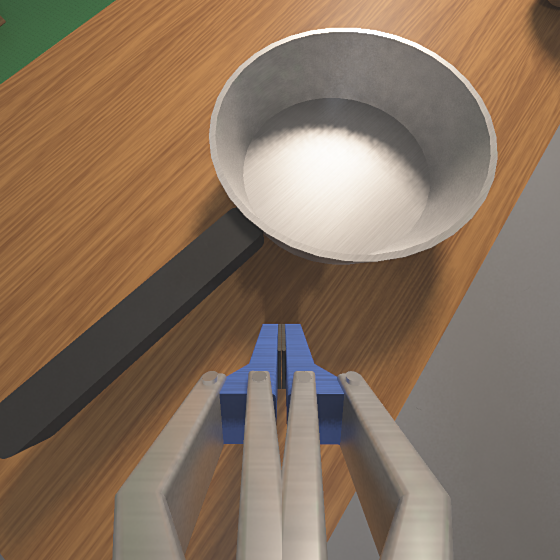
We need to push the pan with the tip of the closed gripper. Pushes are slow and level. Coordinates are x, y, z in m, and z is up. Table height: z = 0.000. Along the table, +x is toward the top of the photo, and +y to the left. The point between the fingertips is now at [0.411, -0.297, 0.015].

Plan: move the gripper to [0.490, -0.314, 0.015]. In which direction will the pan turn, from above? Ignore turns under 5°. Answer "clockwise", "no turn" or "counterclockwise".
no turn
